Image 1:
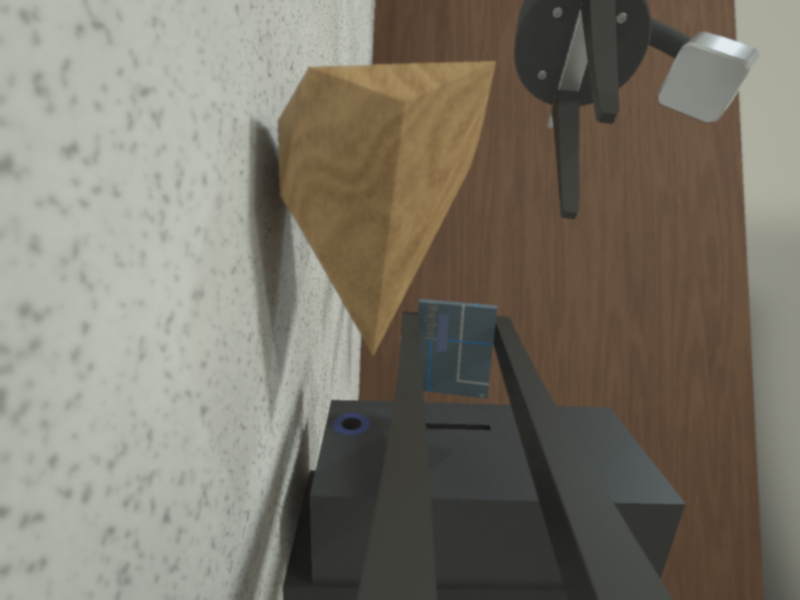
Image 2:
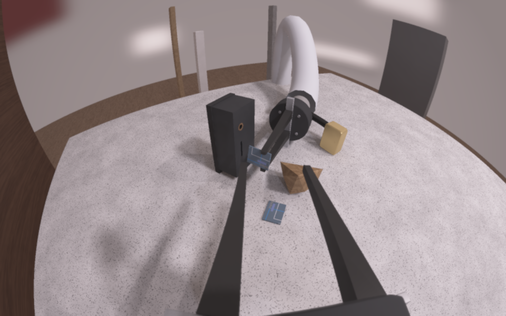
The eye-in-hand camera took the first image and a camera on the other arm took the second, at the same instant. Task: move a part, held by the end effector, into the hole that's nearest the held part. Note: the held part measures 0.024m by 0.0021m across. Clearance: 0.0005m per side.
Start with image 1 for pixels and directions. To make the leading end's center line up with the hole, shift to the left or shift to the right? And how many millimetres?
right, 2 mm
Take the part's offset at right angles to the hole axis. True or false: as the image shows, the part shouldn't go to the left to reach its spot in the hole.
True
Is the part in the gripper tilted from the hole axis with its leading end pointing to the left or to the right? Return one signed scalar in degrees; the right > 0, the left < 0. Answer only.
1.3
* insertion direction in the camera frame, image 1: [-0.05, 0.94, 0.35]
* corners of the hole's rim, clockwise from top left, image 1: (416, 422), (489, 424), (491, 430), (417, 428)
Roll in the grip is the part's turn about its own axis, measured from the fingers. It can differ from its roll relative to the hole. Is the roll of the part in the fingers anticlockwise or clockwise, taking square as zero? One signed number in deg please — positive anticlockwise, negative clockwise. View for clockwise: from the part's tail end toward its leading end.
-10.8
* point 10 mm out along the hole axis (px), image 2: (247, 151)
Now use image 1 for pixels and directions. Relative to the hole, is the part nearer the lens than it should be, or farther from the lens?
Farther
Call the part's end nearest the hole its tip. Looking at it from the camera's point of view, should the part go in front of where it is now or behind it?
front
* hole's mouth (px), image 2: (241, 148)
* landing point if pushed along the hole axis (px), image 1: (448, 423)
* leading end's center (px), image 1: (451, 393)
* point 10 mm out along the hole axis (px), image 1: (456, 401)
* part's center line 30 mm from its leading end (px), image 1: (456, 309)
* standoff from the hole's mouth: 12 mm
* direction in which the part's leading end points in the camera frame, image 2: [-0.85, -0.36, 0.39]
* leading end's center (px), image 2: (248, 153)
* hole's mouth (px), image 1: (453, 426)
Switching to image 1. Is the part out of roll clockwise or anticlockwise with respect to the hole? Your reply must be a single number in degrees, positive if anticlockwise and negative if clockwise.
-11.8
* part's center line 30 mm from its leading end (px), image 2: (268, 161)
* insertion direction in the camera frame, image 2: [-0.84, -0.34, 0.41]
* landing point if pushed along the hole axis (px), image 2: (240, 150)
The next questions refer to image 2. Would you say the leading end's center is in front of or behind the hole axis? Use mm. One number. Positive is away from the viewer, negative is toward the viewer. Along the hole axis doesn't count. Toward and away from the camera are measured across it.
0
